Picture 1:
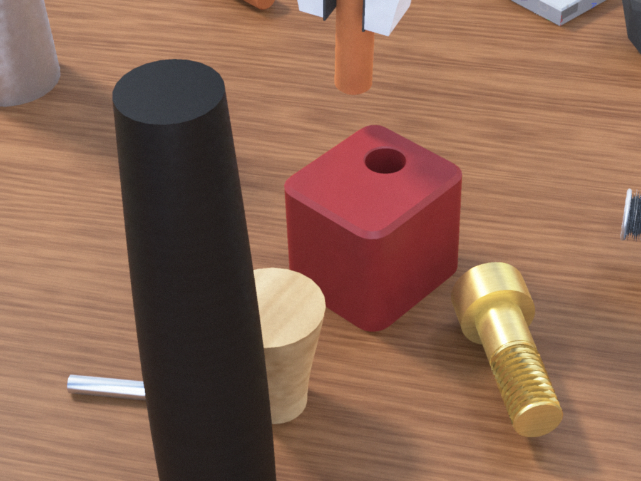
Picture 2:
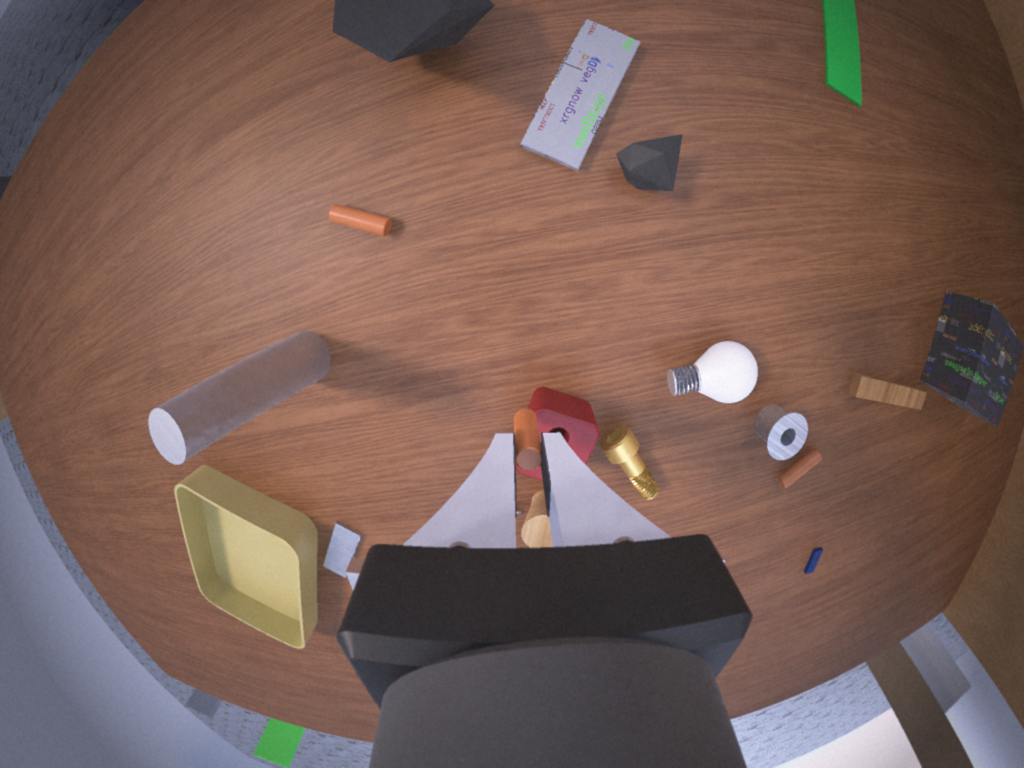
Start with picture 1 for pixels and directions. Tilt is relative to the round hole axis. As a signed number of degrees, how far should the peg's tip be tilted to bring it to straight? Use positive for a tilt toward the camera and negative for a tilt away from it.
+4°

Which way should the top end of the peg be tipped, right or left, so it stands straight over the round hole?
It should be tipped left.

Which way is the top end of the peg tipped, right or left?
It's tipped right.

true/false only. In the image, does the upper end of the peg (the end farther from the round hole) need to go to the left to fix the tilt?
true

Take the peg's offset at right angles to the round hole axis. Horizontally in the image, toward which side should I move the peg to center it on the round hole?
The right.

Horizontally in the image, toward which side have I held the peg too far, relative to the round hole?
The left.

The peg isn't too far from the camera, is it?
Yes, it is.
